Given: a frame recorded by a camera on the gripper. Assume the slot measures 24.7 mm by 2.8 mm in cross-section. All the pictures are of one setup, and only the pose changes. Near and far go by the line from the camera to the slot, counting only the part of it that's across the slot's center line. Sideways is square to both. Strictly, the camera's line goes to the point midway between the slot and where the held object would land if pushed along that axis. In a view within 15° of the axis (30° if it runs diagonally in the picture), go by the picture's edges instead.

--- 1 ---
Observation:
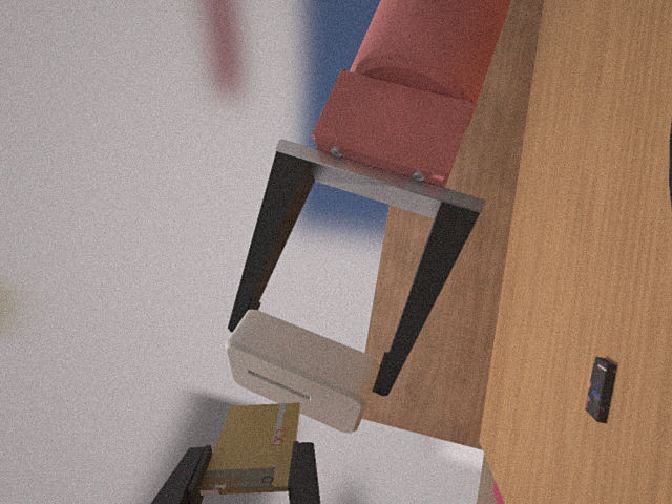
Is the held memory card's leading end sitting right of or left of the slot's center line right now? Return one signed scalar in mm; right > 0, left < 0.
0
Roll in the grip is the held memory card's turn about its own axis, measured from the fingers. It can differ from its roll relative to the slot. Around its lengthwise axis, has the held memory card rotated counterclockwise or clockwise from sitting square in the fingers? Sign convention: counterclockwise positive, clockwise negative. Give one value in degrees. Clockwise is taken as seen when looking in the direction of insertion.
0
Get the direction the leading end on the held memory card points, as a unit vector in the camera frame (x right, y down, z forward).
[-0.01, -0.30, 0.95]
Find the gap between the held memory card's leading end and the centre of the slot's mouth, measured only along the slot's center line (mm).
8

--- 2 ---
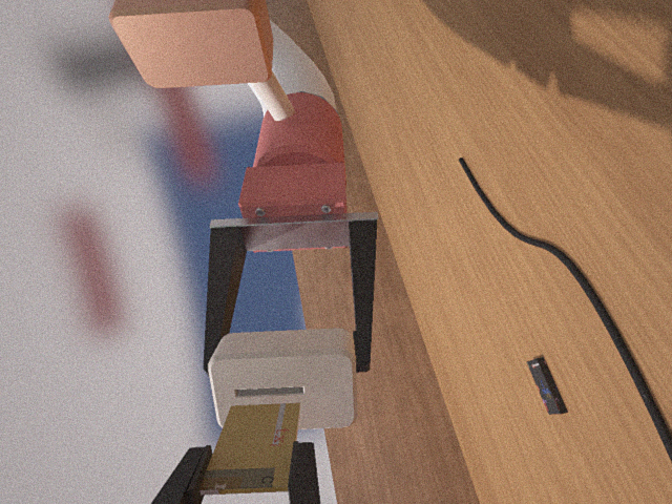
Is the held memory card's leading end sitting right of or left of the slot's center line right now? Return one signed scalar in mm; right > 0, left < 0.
0
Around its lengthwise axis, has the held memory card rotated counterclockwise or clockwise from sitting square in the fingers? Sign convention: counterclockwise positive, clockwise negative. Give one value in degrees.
0
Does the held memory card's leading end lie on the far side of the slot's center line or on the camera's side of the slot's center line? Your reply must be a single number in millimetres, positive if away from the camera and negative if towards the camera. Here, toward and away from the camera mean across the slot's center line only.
0
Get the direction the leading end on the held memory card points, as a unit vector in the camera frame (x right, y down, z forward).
[-0.01, -0.30, 0.95]
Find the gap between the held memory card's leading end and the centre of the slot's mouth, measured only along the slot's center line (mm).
7

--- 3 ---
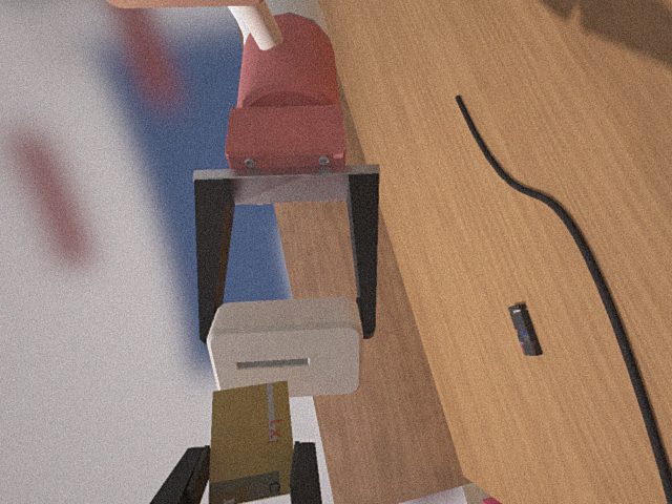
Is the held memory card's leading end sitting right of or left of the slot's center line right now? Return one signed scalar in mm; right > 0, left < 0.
-6
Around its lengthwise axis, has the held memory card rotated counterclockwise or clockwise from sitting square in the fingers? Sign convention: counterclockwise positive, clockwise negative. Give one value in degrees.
-6
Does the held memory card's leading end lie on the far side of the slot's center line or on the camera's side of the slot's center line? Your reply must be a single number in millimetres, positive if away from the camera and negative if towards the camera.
+2
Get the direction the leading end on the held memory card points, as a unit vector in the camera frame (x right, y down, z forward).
[-0.18, -0.75, 0.64]
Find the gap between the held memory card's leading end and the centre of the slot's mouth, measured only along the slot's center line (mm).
9

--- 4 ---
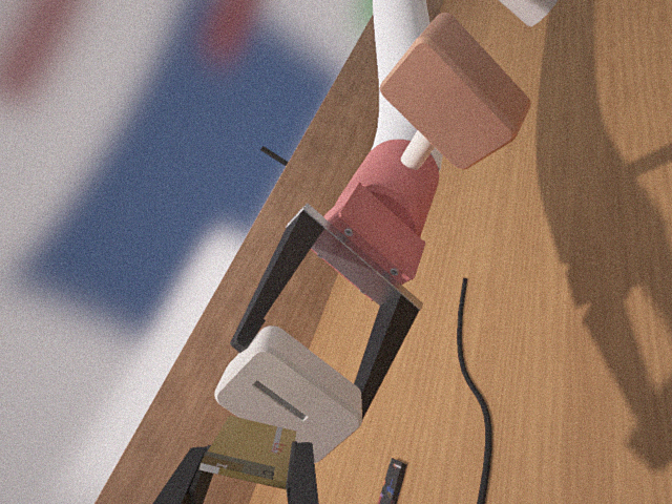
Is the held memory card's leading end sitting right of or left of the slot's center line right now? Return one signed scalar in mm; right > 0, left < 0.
-4
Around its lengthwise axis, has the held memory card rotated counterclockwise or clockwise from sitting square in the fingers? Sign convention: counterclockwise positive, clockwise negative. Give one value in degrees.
-17
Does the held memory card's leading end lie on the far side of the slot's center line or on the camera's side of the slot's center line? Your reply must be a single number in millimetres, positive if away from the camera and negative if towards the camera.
-1
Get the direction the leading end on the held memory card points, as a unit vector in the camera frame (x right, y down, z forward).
[-0.05, 0.05, 1.00]
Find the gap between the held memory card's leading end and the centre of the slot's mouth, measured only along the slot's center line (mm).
14

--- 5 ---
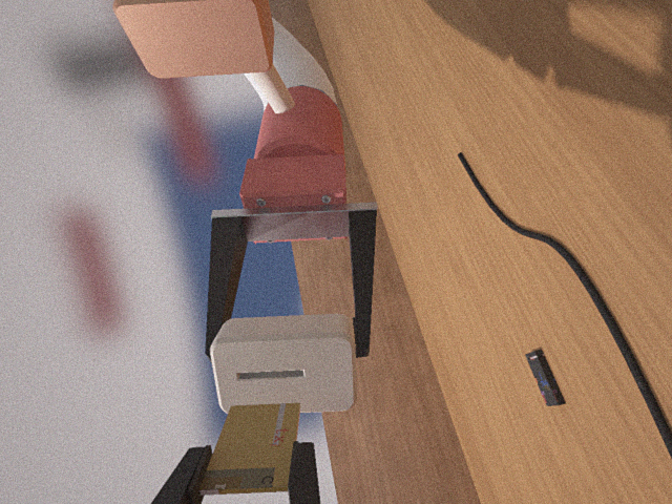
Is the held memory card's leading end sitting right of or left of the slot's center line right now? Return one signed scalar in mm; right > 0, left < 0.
+1
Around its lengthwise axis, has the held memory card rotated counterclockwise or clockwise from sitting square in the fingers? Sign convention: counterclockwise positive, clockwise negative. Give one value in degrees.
0
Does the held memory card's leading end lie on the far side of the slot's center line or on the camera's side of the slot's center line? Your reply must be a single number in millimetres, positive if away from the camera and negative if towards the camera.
+4
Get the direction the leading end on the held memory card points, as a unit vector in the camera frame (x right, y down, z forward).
[-0.01, -0.30, 0.95]
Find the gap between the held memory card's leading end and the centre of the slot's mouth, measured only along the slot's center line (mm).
11

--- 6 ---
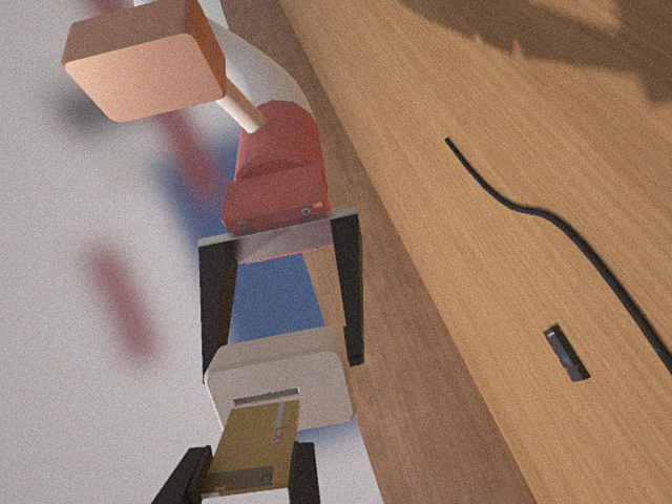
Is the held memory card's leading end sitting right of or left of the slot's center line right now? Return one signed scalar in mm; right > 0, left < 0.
+1
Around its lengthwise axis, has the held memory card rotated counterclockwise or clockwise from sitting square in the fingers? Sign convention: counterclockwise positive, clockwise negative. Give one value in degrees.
+7
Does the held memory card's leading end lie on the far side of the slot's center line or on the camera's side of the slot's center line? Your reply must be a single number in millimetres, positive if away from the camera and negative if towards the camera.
-4
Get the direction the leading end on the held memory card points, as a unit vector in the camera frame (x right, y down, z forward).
[-0.01, -0.30, 0.95]
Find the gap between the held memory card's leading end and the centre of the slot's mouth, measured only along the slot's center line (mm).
10

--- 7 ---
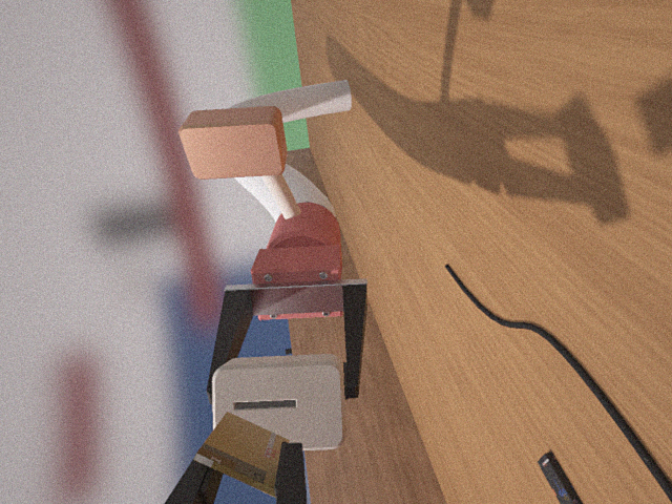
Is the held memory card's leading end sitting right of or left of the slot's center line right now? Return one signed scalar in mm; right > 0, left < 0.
+2
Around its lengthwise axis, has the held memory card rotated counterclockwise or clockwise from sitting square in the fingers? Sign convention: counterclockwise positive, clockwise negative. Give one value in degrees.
-27
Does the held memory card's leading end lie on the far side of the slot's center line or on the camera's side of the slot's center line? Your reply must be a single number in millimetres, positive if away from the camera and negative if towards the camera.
+1
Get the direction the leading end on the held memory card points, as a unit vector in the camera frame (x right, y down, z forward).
[-0.04, 0.09, 1.00]
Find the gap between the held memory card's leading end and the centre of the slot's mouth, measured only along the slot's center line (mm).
19

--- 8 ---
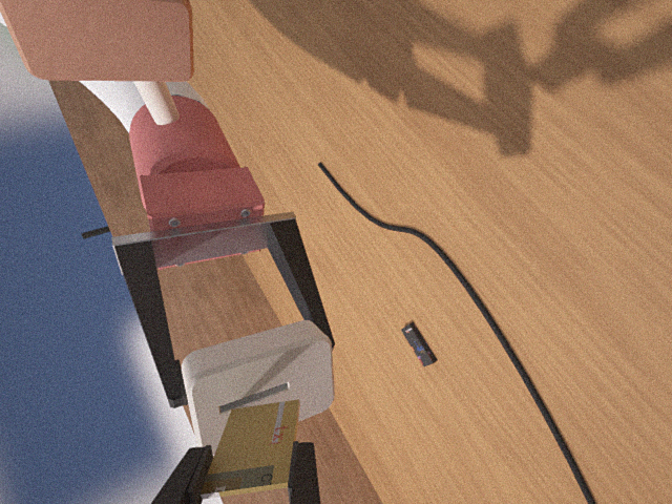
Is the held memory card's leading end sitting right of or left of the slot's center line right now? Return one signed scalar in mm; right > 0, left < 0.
+2
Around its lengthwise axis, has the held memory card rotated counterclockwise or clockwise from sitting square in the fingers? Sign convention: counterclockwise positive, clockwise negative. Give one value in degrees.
+7
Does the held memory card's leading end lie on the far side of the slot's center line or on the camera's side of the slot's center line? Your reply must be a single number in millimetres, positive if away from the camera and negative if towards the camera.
+1
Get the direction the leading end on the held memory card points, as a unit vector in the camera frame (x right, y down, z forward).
[-0.01, -0.30, 0.95]
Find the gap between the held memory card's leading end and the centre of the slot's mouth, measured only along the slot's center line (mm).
6
